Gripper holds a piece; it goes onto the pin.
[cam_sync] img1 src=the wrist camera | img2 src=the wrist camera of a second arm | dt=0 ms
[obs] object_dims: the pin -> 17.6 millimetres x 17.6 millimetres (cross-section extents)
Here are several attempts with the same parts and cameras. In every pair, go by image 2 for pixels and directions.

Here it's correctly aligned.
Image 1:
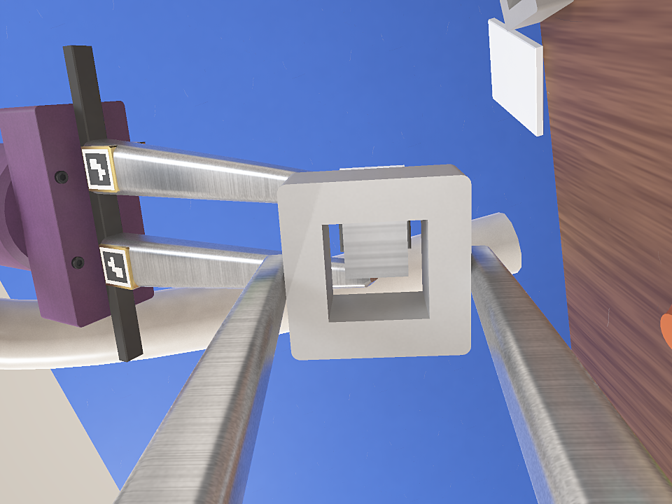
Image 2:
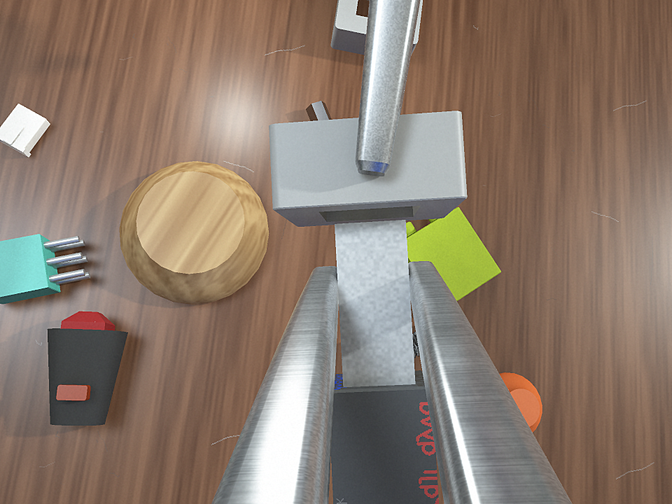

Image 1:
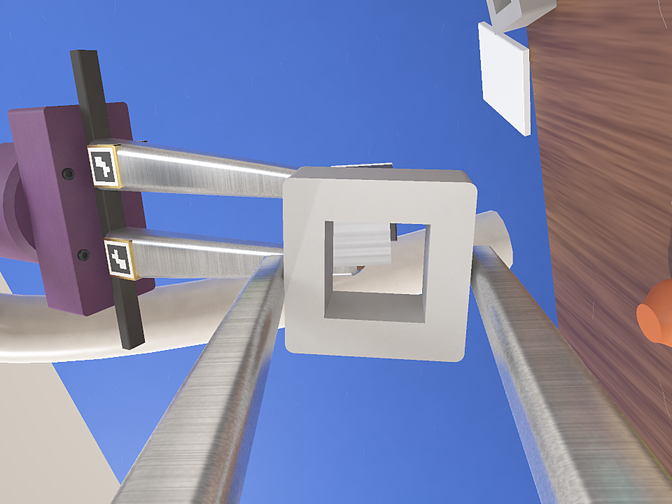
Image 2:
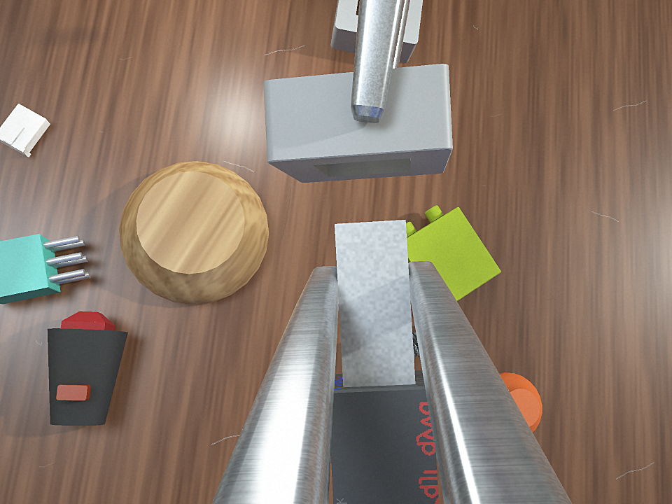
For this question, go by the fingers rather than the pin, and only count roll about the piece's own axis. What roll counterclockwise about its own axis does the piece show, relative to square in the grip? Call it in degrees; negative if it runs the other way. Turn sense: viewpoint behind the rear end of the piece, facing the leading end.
-4
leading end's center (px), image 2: [365, 168]
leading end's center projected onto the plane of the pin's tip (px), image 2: [368, 227]

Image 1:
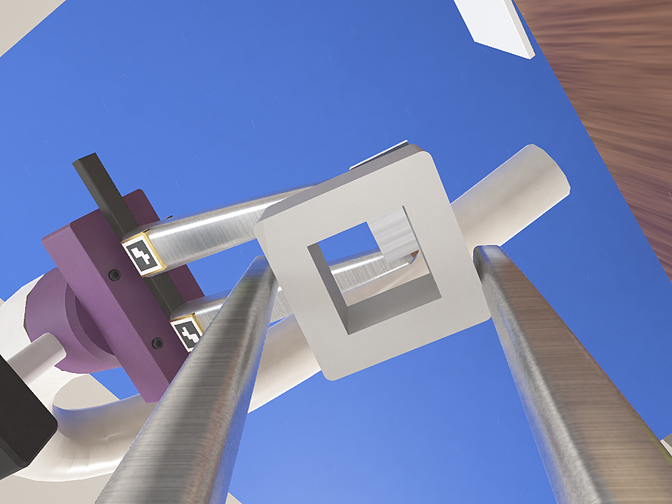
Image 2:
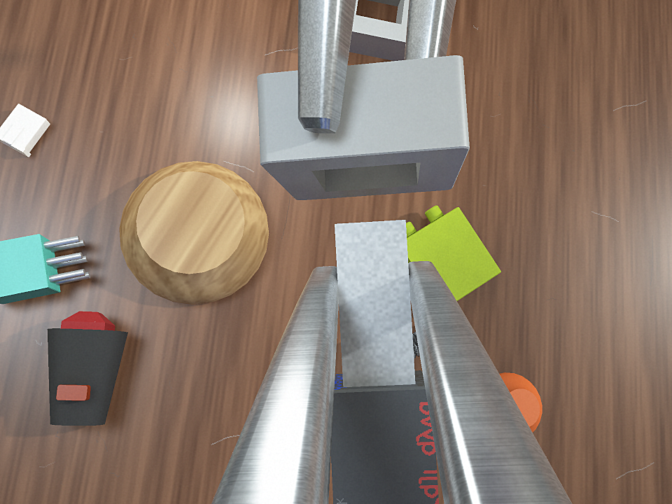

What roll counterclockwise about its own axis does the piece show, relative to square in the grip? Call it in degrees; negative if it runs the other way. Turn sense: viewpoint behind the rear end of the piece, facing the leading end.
20
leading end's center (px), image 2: [368, 178]
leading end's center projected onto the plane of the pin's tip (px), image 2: [370, 221]

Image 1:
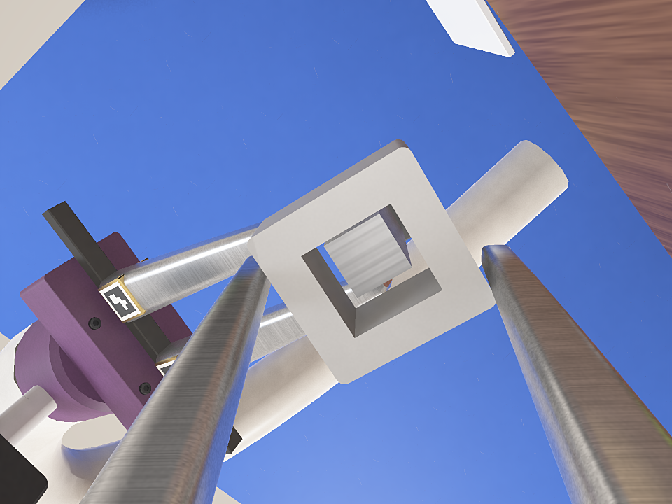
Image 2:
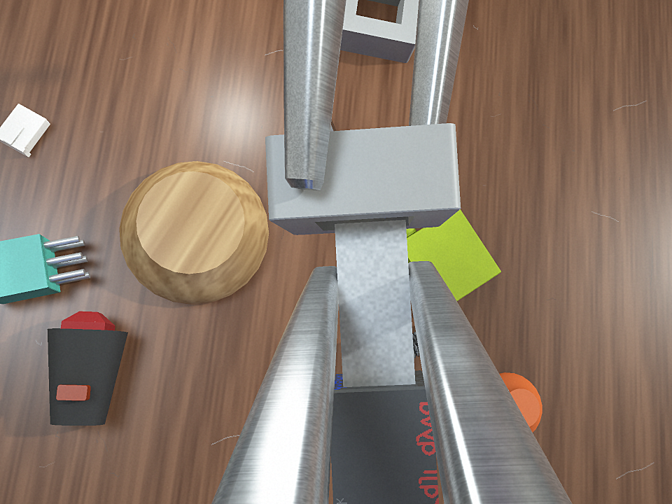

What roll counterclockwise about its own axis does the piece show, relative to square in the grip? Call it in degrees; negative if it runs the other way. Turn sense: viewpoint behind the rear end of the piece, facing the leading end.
28
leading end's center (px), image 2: [365, 224]
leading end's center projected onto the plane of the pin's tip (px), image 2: [365, 226]
